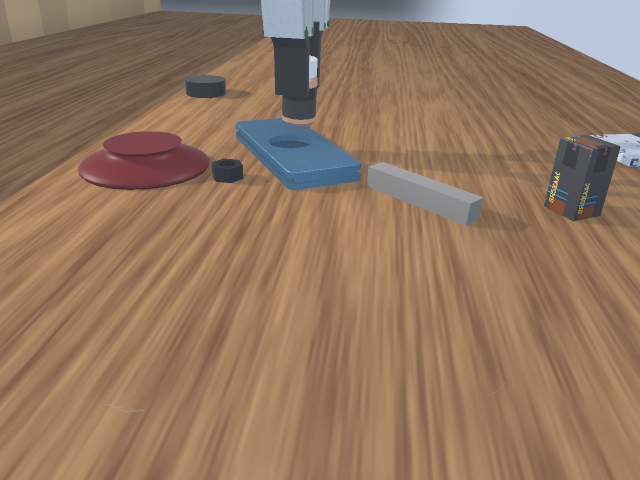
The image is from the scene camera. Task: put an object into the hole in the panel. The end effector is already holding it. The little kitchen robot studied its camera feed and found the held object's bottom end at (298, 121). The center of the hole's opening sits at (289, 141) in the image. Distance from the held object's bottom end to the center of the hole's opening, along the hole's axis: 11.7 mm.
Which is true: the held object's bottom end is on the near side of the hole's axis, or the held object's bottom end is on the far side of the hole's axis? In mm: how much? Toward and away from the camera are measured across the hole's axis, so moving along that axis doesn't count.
Can't tell exactly from this view: somewhere between 13.0 mm to the far side and 24.0 mm to the far side. A closer look or another angle would help.
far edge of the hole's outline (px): (289, 135)
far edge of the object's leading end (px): (298, 116)
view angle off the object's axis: 72°
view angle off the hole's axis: 73°
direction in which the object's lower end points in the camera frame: [-0.05, 0.86, 0.50]
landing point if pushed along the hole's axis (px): (298, 135)
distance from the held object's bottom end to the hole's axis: 16.5 mm
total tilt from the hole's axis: 3°
